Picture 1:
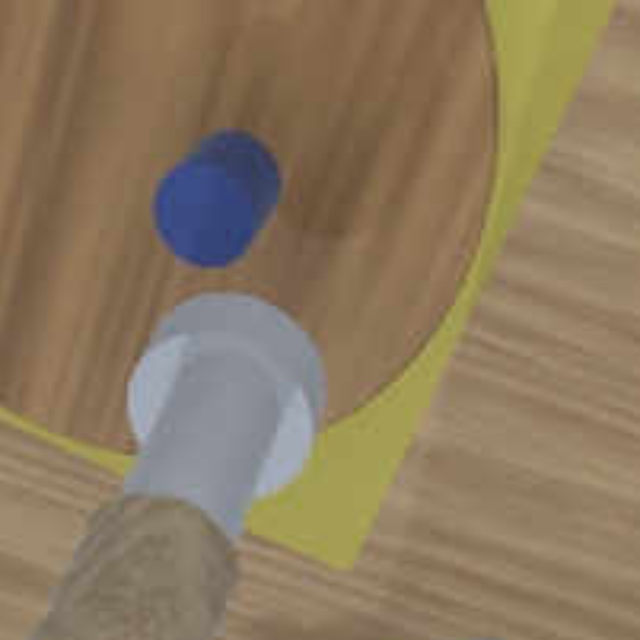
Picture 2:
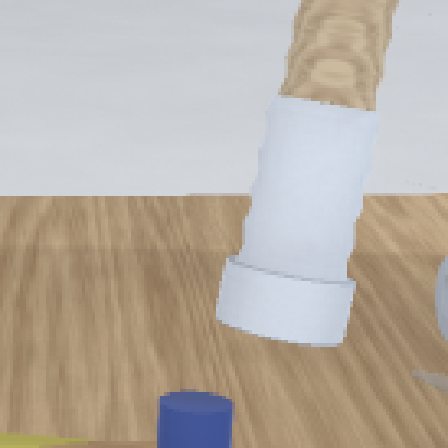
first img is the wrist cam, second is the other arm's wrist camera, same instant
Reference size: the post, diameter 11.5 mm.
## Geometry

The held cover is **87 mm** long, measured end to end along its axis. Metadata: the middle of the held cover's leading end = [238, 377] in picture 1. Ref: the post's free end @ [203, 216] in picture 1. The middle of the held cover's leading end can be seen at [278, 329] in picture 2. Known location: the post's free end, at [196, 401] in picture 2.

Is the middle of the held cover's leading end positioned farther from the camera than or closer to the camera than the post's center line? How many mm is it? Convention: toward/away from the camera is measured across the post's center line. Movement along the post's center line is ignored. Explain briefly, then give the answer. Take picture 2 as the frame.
Picture 2: leading end at [278, 329], post at [196, 401]
Picture 1: leading end at [238, 377], post at [203, 216]
Let g be the gap along the axis, d the offset away from picture 2's camera, and s the offset to the right in picture 2
s ≈ 11.8 mm
In picture 2 it looks 12.3 mm out along the axis: 0.96 g + 0.29 d - 0.01 s = 12.3
In picture 1 it looks 13.9 mm across the axis (right is positive): 0.93 d + 0.37 s = 13.9
Solving: g = 9.8 mm, d = 10.3 mm
Answer: 10.3 mm farther
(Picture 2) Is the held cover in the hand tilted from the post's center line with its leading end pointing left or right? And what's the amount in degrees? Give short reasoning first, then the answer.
Leading end at [278, 329]
30 mm back along its center line: [318, 139]
If it were straight, that would be at [292, 136]
The difference has a component of 26.8 px right
At about 6.68 px/mm, that's 26.8 / 6.68 = 4.0 mm
Its rear end leans asin(4.0 / 30) = 8° that way, so its leading end points left
Answer: 8° left
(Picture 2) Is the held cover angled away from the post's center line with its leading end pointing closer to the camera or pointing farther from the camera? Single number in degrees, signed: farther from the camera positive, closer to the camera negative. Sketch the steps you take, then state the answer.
If it were straight, the held cover would be seen about 77° from end-on
It's seen about 80° from end-on
Its rear end leans 80 - 77 = 3° farther from the camera, so its leading end points closer to the camera
Answer: -3
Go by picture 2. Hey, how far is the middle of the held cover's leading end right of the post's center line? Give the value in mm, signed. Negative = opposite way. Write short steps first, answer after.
Leading end at [278, 329], post at [196, 401]
Gap along the axis ≈ 9.9 mm
Pushed straight on, it lands at [273, 389]
Its miss has a component of 76.5 px right
Scale that way ≈ 6.46 px/mm
Offset = 76.5 / 6.46 = 11.8 mm
Answer: +11.8
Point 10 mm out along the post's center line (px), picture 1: [182, 240]
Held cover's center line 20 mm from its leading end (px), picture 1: [198, 472]
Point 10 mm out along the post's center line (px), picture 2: [200, 338]
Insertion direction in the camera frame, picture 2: [-0.03, 0.97, 0.23]
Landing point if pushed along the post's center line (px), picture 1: [255, 347]
